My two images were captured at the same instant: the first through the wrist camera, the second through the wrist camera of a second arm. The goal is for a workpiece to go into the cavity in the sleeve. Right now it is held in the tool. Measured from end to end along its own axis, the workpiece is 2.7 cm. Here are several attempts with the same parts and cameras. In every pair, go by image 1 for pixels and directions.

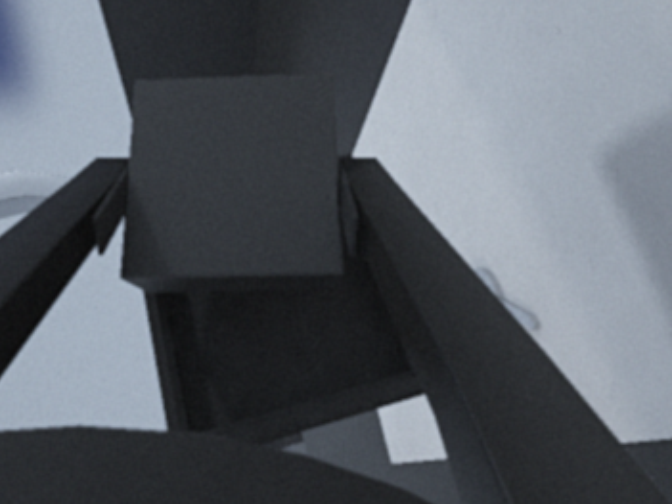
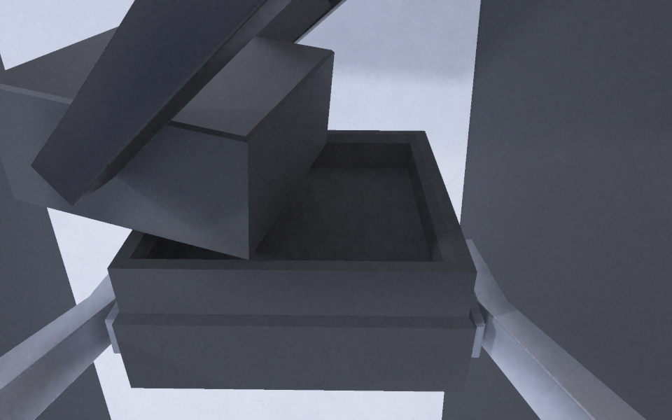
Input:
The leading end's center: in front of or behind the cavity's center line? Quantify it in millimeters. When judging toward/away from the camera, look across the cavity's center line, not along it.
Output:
26.7 mm behind
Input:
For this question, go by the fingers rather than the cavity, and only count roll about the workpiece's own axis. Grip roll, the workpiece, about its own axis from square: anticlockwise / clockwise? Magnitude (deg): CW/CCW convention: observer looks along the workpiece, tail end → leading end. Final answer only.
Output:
0.7 deg anticlockwise
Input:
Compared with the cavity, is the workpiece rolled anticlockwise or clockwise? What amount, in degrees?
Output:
14.7 deg clockwise
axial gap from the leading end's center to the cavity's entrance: 4.5 mm

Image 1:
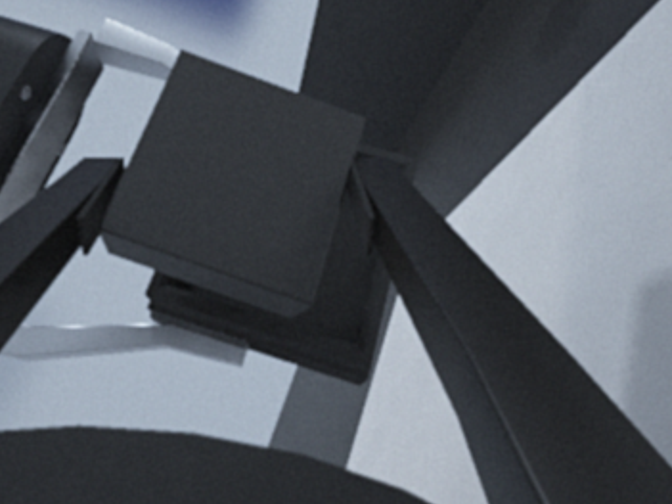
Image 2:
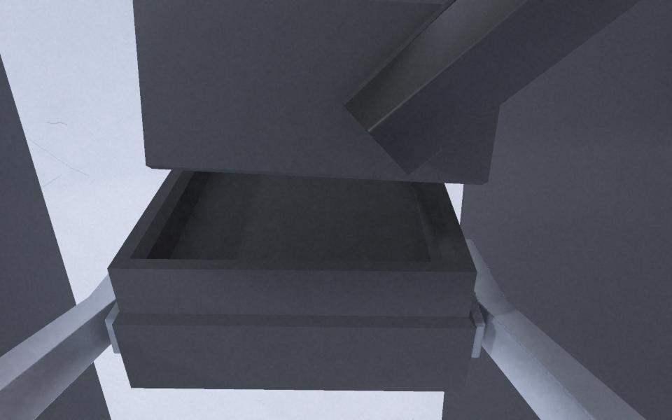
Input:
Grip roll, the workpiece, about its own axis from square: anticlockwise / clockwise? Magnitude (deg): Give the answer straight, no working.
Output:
17.7 deg clockwise
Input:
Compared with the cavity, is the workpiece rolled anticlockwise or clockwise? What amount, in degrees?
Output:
0.2 deg anticlockwise
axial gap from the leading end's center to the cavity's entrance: 18.3 mm

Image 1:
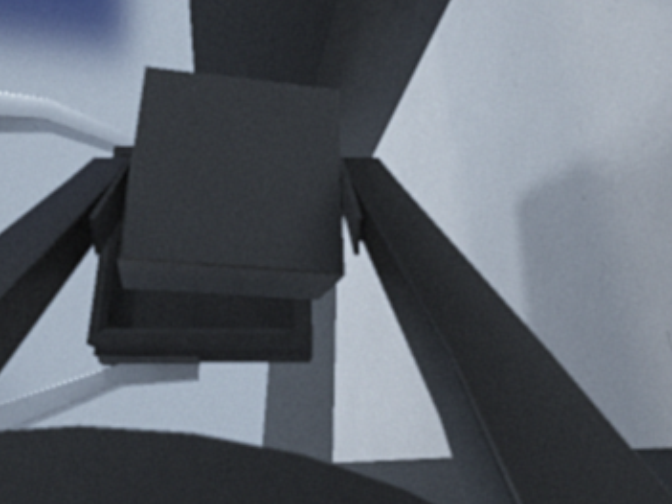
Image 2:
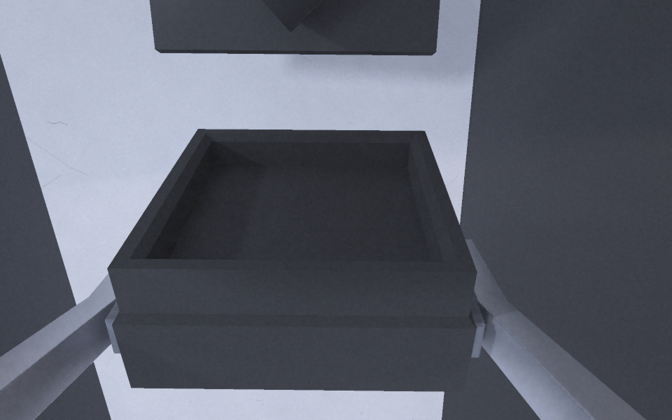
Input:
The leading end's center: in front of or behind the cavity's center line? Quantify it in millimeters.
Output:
3.8 mm in front
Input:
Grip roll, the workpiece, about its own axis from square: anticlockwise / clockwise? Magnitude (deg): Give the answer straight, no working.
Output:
1.0 deg clockwise
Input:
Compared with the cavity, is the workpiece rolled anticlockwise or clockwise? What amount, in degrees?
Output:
1.0 deg clockwise
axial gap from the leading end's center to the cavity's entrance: 30.9 mm
